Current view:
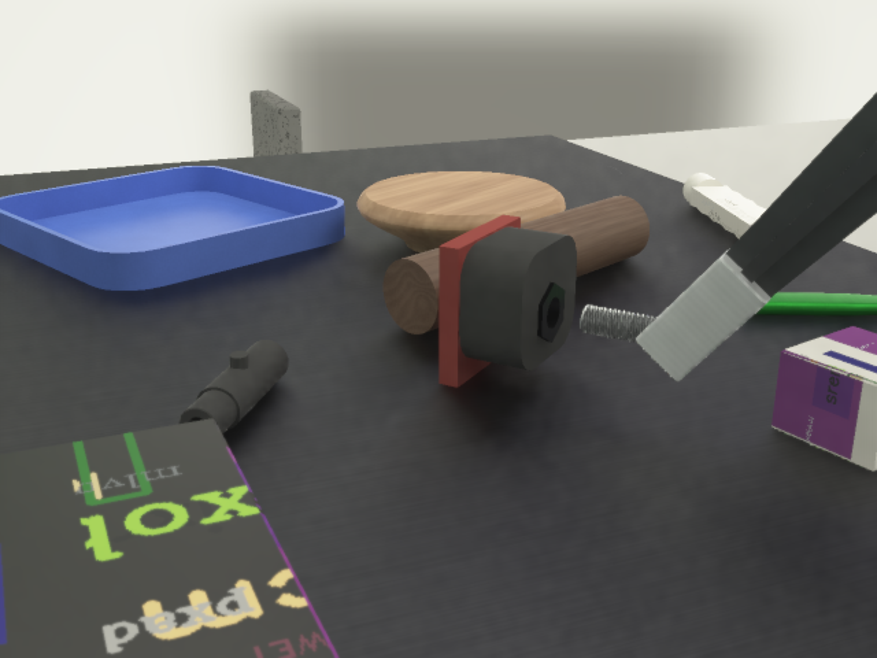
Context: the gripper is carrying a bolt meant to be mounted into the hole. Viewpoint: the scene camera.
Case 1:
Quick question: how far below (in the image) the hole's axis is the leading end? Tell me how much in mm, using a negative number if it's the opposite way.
0.0

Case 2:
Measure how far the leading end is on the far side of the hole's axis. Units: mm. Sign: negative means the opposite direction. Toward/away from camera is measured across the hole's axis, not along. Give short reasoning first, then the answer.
Leading end at (585, 318), hole at (553, 313)
Gap along the axis ≈ 12.4 mm
Pushed straight in, it lands at (542, 310)
Its miss has a component of 10.9 px towards the camera
Scale that way ≈ 1.33 px/mm
Offset = 10.9 / 1.33 = 8.2 mm
Answer: -8.2

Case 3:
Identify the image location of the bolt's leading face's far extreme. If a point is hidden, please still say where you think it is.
(589, 319)

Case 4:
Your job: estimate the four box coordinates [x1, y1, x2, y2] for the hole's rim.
[546, 296, 560, 329]

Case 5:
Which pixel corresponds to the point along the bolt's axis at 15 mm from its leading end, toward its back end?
(638, 328)

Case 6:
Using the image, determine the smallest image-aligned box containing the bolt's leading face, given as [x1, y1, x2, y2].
[579, 304, 590, 332]

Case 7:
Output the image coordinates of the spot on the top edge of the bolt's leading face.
(587, 304)

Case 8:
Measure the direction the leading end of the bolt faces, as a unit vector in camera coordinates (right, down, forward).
[-0.87, -0.18, 0.46]

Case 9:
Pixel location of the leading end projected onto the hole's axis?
(595, 320)
